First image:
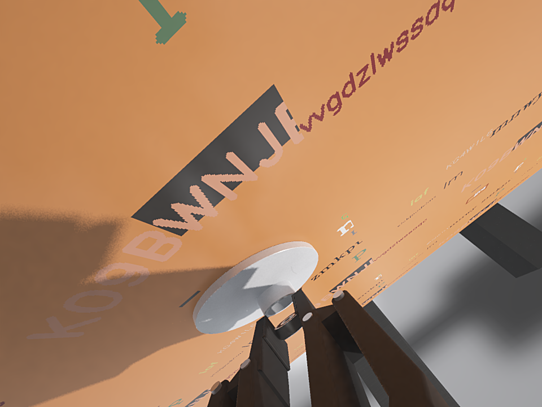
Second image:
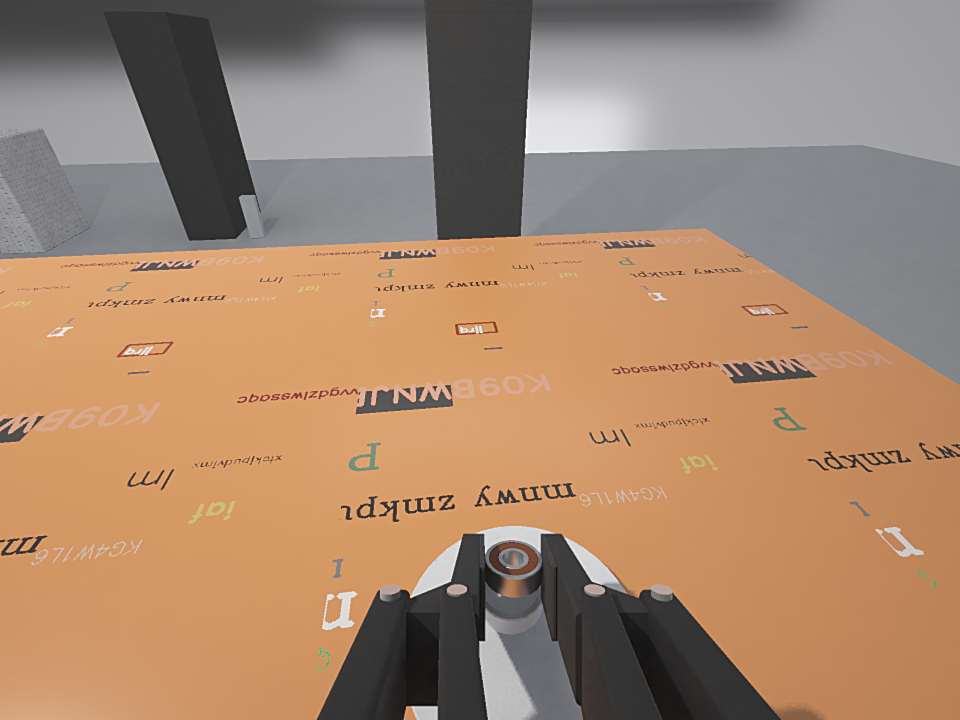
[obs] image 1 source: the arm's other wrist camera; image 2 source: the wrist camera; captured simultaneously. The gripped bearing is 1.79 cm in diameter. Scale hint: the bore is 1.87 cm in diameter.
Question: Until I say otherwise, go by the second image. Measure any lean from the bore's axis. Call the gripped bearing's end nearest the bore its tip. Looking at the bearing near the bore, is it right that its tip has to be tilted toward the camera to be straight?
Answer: No

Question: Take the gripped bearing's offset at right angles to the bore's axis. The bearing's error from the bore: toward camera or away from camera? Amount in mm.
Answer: Toward camera, 2 mm.

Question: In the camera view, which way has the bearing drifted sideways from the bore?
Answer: To the right

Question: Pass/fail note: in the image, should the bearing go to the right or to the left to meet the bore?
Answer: To the left
